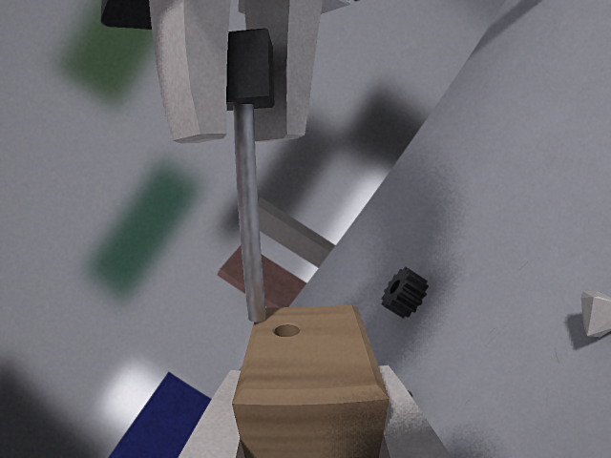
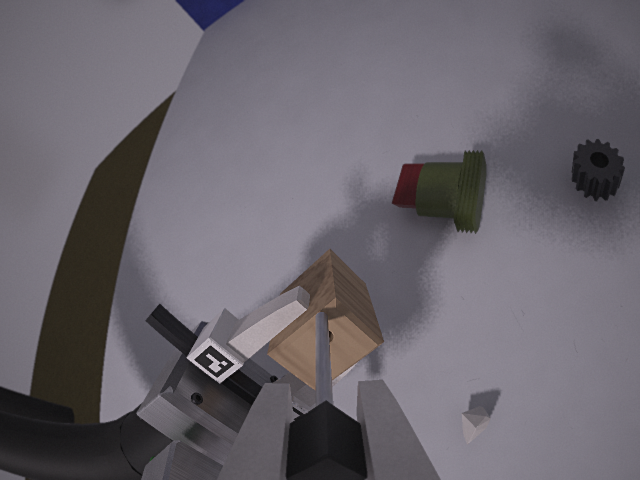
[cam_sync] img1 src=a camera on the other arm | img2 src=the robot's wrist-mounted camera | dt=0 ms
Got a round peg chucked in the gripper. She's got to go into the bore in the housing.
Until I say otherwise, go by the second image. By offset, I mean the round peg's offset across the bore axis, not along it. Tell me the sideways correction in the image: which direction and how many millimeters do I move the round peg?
Right, 1 mm
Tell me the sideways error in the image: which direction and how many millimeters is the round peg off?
Left, 1 mm
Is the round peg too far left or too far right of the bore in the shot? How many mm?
Left, 1 mm
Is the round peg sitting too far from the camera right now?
No
